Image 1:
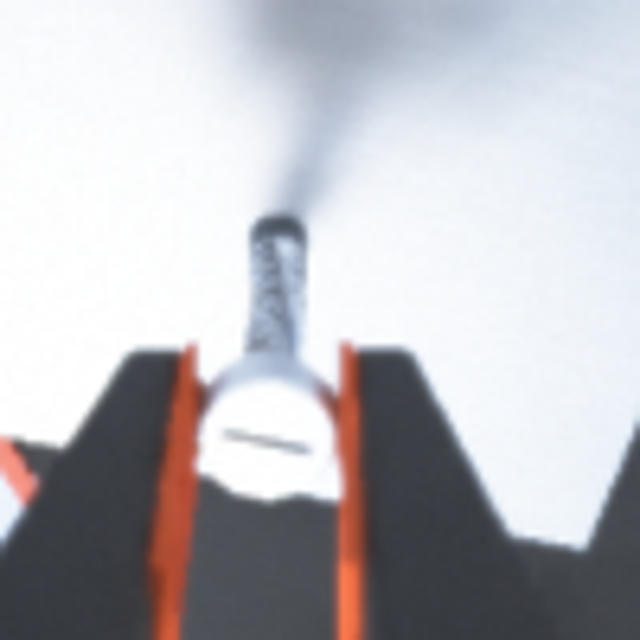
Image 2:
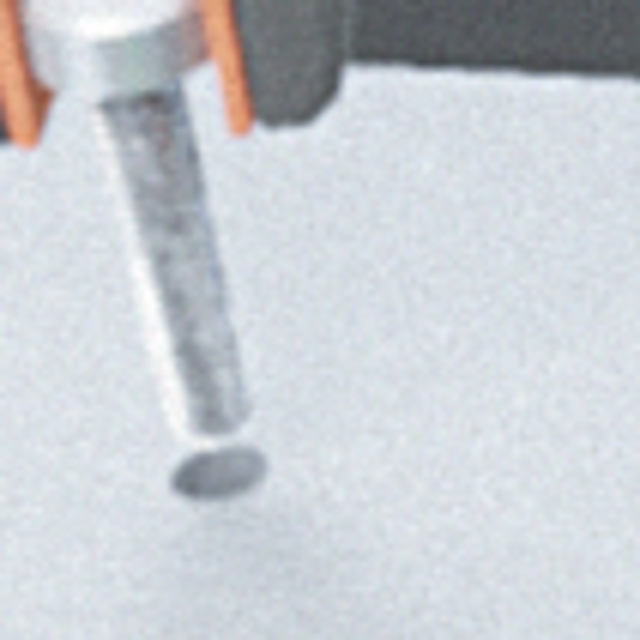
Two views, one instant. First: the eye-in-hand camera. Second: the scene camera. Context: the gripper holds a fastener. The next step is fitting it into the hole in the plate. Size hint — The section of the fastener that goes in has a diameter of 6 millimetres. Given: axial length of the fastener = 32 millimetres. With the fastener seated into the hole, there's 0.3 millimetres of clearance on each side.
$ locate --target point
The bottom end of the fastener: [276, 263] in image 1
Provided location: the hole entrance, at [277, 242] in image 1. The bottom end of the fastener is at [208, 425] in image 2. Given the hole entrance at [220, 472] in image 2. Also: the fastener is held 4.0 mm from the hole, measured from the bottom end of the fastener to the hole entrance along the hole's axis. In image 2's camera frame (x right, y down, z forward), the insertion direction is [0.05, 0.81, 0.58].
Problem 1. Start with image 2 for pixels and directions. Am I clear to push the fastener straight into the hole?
Yes. It's lined up and straight, so push it straight in.
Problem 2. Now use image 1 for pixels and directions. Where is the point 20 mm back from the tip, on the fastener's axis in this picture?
[271, 366]
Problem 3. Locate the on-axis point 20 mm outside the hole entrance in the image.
[271, 343]
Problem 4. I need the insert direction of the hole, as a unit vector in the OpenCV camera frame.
[0.00, -0.52, 0.85]
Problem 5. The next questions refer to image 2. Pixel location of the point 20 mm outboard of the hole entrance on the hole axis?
[162, 211]
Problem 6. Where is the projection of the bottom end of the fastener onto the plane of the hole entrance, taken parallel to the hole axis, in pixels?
[219, 474]
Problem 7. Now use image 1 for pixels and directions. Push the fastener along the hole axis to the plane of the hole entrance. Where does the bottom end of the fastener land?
[277, 244]
